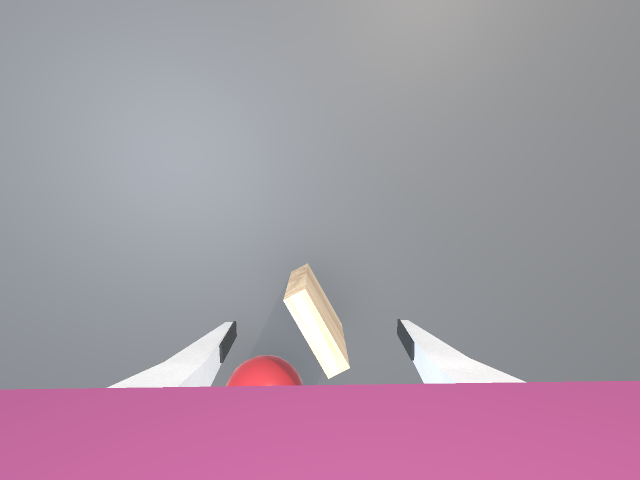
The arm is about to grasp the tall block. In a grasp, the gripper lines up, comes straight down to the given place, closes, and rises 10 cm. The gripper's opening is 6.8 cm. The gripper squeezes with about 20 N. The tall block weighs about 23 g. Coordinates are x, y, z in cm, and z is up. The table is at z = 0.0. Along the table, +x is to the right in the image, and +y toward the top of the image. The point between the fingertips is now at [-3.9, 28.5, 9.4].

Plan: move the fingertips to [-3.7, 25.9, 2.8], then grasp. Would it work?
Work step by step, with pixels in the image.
Open fingertips: [265, 326] and [375, 325]
Their height above the table: 2.8 cm
Way in: clear.
The fingers overlap it by 3.3 cm from their tips.
Width at the pads: 1.7 cm
Once gripped, the pads press on it about 5° from head-on.
Weight: about 23 g
Center of mass: [316, 314], 1.0 cm horizontally from the middle of where it's gripped
The pads can hold that.
Answer: Yes.
